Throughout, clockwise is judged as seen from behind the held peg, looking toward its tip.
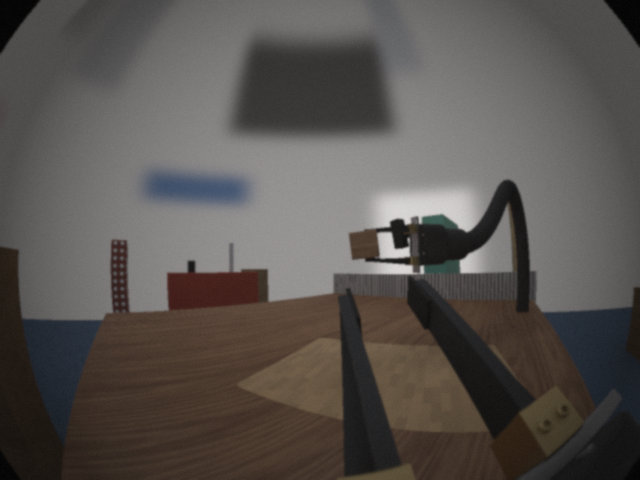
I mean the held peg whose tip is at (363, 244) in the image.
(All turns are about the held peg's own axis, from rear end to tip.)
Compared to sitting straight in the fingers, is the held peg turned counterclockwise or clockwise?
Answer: clockwise
